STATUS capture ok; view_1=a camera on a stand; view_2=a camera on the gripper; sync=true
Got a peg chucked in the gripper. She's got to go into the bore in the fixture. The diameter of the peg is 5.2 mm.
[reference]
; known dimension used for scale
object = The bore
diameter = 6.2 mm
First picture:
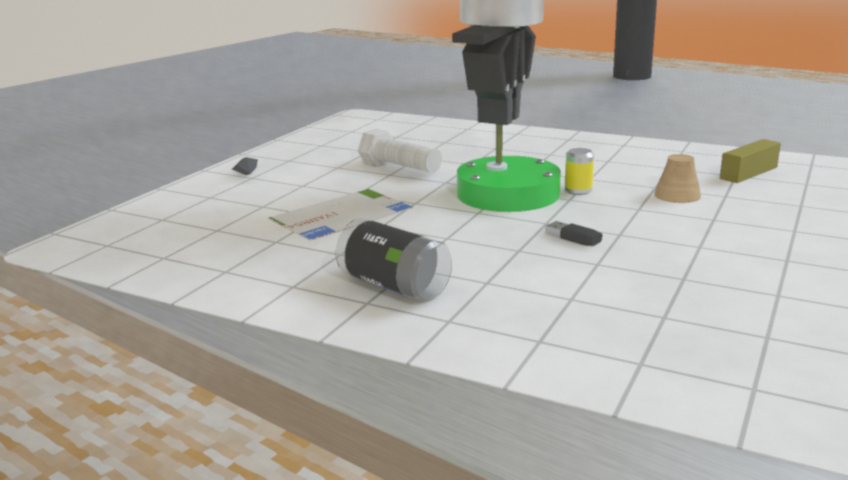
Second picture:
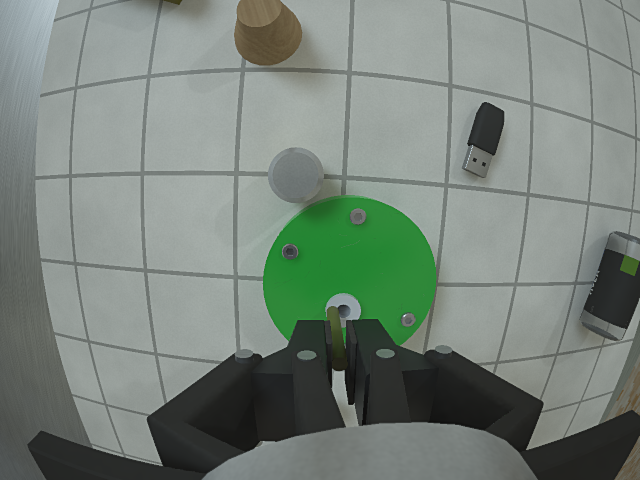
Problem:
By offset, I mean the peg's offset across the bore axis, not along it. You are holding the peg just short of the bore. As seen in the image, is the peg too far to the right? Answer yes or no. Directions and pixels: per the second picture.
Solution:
No
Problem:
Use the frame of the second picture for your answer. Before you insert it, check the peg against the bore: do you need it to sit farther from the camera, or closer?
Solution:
Farther
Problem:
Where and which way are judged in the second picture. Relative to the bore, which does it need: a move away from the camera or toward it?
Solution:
away
